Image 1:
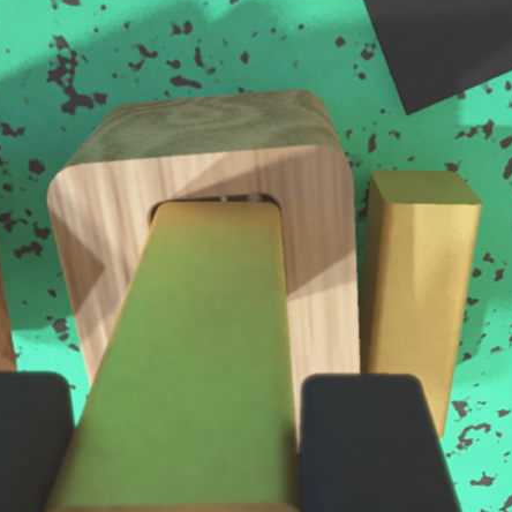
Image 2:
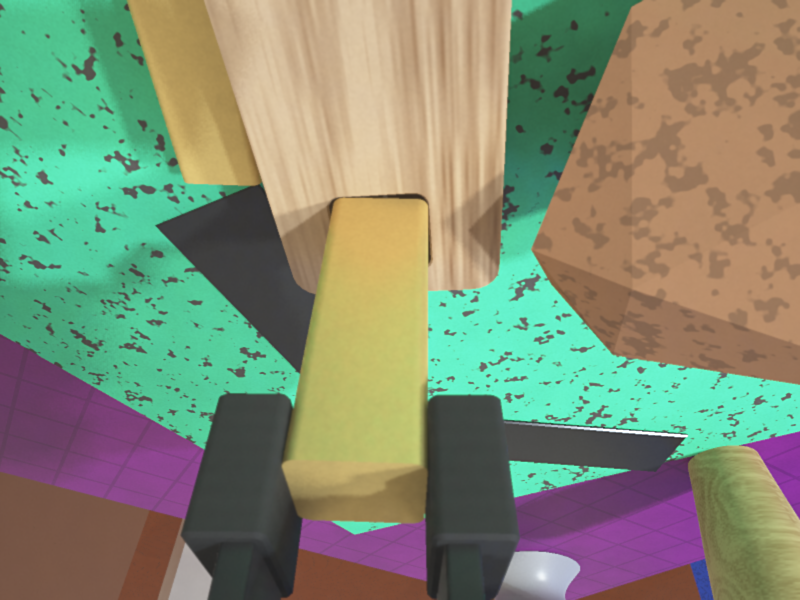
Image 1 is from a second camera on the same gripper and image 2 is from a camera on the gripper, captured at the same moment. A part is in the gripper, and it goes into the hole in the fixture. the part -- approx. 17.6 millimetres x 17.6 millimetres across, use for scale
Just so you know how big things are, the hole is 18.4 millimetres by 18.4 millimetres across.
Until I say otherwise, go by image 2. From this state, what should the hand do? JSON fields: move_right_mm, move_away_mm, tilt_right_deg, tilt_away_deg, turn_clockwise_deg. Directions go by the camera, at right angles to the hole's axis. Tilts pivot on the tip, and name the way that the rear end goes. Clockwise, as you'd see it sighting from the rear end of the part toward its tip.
{"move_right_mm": 0.0, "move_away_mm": 0.1, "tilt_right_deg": 0, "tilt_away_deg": 0, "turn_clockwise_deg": -5}
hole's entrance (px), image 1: [219, 256]
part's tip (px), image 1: [219, 257]
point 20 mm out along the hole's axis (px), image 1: [210, 334]
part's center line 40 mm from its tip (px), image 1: [193, 466]
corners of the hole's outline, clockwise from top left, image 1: [147, 204], [277, 193], [286, 304], [166, 315]
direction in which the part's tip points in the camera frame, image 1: [-0.04, -0.38, 0.92]
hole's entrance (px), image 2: [381, 235]
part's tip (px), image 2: [381, 235]
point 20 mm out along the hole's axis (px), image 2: [374, 311]
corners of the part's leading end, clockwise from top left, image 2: [332, 197], [428, 199], [425, 269], [340, 267]
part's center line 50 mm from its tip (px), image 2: [359, 478]
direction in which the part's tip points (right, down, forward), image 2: [0.04, -0.72, 0.69]
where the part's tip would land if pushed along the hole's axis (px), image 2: [381, 235]
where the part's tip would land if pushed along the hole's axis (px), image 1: [219, 257]
